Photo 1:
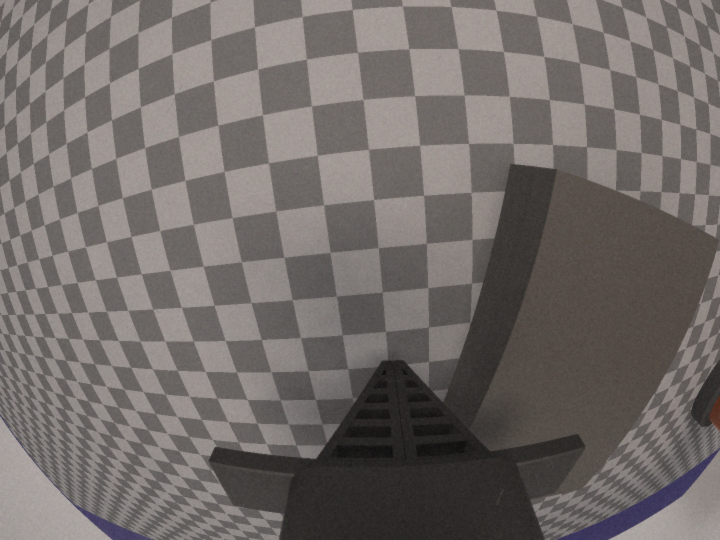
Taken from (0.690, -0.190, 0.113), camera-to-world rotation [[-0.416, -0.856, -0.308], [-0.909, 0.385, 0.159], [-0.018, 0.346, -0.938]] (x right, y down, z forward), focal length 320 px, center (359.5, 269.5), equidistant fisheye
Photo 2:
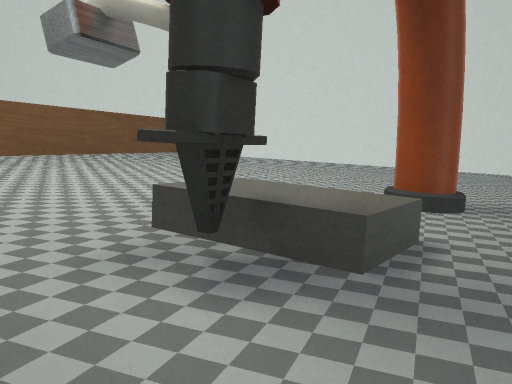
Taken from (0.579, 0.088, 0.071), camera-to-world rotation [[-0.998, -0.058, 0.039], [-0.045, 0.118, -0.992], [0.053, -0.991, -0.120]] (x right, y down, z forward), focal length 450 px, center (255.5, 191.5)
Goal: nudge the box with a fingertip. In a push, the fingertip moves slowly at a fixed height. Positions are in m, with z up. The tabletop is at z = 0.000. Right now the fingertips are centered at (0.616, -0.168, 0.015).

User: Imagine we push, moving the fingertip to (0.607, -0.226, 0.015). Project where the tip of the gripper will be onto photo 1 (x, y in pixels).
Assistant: (535, 328)

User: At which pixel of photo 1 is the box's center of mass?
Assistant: (572, 377)

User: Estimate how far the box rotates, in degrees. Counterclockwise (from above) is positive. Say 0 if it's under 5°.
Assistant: -15
